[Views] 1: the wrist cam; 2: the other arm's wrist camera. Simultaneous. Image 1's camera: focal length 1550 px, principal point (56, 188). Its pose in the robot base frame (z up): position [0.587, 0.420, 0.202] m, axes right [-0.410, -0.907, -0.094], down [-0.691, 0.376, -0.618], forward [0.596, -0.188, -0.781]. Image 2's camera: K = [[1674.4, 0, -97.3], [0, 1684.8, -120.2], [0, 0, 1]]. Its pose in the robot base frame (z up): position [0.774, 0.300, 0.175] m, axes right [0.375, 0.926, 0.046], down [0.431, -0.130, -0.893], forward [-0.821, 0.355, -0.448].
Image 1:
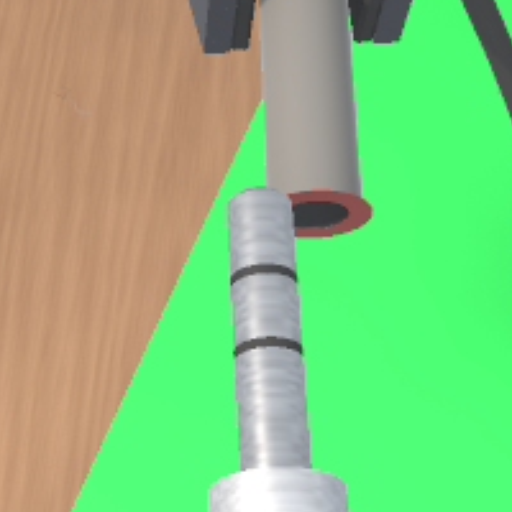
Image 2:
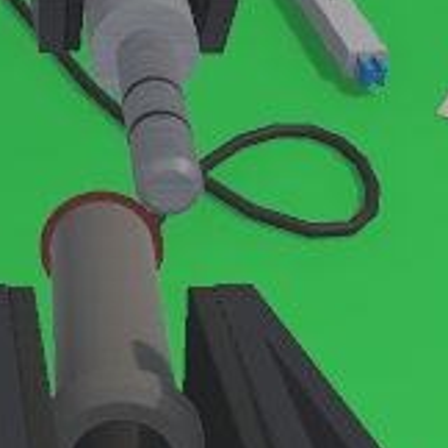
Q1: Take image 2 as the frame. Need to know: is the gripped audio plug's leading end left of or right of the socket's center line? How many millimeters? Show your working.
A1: Leading end at (169, 190), socket at (101, 248)
Gap along the axis ≈ 0.8 mm
Pushed straight in, it lands at (170, 194)
Its miss has a component of 76.1 px right
Scale that way ≈ 10.88 px/mm
Offset = 76.1 / 10.88 = 7.0 mm
So: 7.0 mm right
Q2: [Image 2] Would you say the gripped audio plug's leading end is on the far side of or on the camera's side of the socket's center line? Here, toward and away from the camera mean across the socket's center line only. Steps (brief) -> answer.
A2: Image 2: leading end at (169, 190), socket at (101, 248)
Image 1: leading end at (258, 197), socket at (315, 214)
Let g be the gap along the axis, d the offset away from image 2's camera, and s the offset to the right in image 2
s ≈ 7.0 mm
In image 2 it looks 4.7 mm out along the axis: 0.44 g - 0.9 d + 0.04 s = 4.7
In image 1 it looks -1.9 mm out along the axis: 0.91 g + 0.4 d - 0.12 s = -1.9
Solving: g = 0.8 mm, d = -4.5 mm
So: Camera's side
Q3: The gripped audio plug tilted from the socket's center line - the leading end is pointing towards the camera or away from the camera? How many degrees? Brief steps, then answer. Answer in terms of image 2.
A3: Leading end at (169, 190)
30 mm back along its center line: (144, 52)
If it were straight, that would be at (147, 75)
The difference has a component of 22.8 px towards the camera
At about 8.67 px/mm, that's 22.8 / 8.67 = 2.6 mm
Its tail end leans asin(2.6 / 30) = 5° that way, so its leading end points away from the camera
So: 5° away
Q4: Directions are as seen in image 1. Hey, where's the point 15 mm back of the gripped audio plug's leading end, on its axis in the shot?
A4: (267, 336)
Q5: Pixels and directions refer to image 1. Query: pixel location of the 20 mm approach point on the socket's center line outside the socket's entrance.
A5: (325, 404)
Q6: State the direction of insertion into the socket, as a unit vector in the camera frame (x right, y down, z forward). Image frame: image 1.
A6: [0.02, -0.90, 0.43]
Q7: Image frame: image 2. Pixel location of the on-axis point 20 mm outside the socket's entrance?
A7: (93, 161)
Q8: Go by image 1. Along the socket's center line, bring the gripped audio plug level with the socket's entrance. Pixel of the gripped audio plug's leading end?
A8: (258, 190)
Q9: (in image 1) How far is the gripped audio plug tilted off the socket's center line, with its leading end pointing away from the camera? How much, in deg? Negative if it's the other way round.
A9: 5
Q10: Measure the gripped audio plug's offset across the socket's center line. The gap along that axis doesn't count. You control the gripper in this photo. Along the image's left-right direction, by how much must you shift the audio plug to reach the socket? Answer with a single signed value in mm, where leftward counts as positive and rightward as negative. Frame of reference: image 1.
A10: -5.5 mm
